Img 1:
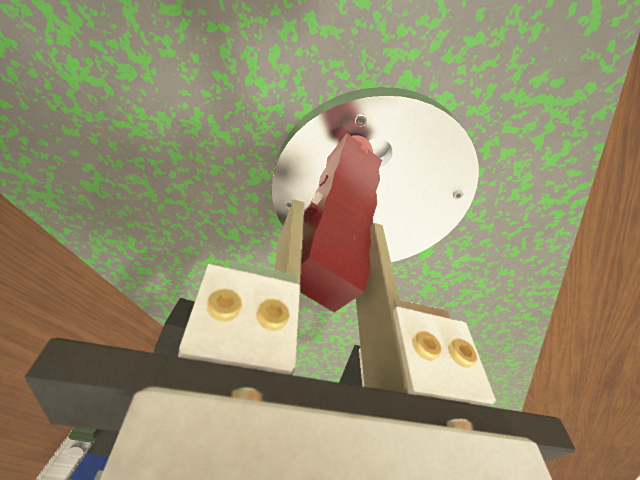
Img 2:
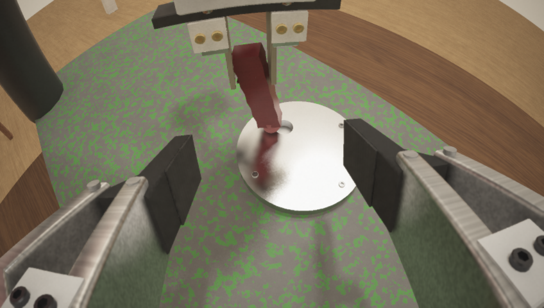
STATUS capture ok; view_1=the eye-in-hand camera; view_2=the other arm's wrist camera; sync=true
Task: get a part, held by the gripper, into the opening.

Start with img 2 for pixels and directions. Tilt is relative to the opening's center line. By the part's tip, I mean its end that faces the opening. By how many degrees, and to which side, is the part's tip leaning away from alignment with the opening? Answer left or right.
10 degrees, right
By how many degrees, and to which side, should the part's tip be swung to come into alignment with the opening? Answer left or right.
10 degrees, left
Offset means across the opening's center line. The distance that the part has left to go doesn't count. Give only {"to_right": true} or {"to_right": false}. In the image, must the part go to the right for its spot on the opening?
{"to_right": true}
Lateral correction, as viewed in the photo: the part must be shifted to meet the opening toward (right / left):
Right
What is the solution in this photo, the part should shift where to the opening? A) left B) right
B
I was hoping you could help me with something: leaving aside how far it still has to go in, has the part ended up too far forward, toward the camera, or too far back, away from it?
forward
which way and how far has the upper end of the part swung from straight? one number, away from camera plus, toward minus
-3°
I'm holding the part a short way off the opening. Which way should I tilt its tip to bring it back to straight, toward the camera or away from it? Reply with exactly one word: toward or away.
toward
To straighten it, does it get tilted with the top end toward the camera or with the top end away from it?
Top away
